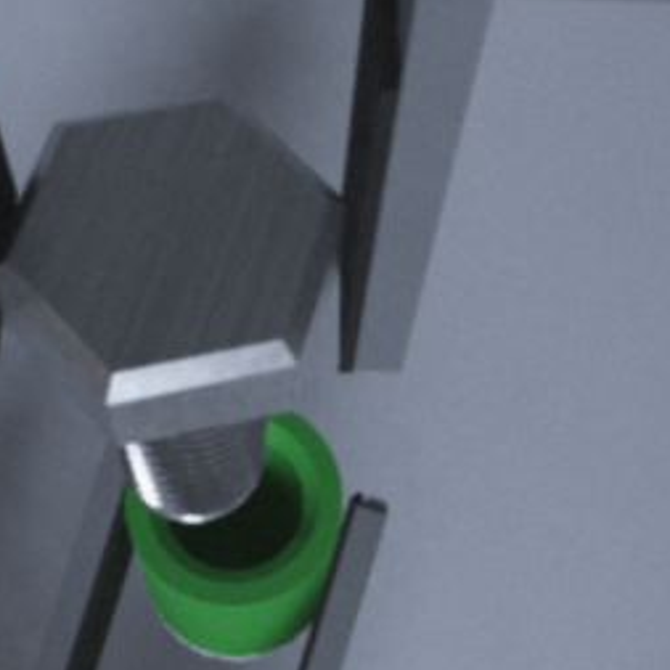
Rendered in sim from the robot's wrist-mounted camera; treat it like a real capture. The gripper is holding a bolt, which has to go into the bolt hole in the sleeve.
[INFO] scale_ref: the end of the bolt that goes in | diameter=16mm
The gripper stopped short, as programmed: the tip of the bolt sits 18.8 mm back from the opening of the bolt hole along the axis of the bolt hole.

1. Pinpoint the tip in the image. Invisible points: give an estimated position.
[194, 454]
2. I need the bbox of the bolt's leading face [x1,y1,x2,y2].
[128, 393, 259, 518]
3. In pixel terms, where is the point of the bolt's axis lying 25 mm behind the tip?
[185, 369]
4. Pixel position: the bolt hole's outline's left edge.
[164, 505]
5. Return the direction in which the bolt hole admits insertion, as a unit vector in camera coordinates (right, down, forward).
[-0.03, 0.45, 0.89]
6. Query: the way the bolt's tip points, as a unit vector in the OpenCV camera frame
[-0.04, 0.45, 0.89]
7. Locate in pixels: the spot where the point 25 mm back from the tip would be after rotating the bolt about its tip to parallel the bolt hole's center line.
[181, 369]
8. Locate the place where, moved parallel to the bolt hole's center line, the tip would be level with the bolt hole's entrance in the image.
[201, 504]
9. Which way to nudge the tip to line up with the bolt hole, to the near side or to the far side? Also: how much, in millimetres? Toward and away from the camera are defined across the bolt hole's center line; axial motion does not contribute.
0 mm
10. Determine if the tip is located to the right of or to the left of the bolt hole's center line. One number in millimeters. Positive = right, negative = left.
-4
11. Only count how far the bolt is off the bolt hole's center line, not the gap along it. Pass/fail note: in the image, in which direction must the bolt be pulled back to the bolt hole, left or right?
Right
